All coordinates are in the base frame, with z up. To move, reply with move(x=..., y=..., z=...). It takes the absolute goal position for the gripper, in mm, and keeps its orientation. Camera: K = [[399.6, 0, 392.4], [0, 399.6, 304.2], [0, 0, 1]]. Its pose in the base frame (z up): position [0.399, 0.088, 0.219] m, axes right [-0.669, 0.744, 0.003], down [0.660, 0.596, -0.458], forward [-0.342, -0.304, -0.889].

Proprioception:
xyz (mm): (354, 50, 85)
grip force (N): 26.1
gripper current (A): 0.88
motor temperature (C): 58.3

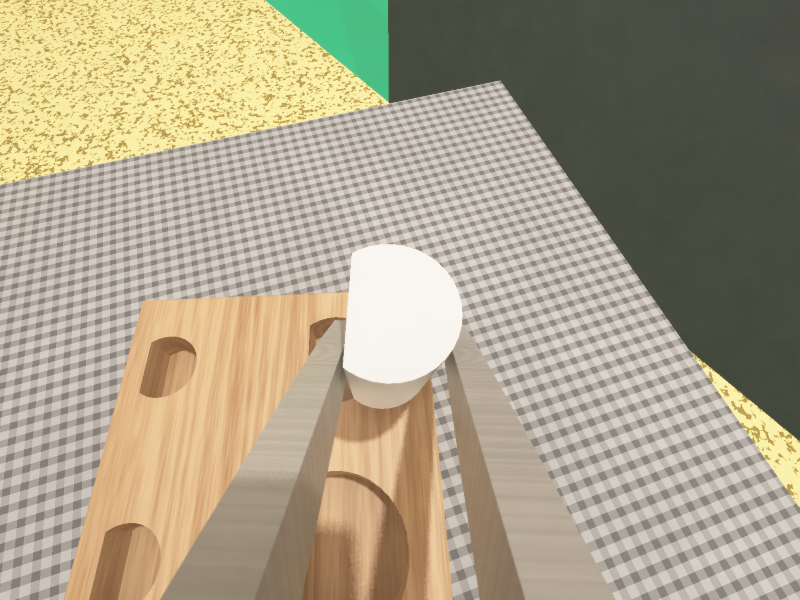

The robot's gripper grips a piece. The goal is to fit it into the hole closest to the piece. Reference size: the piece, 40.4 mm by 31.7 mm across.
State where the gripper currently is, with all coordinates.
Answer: (354, 50, 85)
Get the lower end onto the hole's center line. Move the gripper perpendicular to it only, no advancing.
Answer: move(x=366, y=31, z=85)
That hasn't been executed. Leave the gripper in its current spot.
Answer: move(x=354, y=50, z=85)
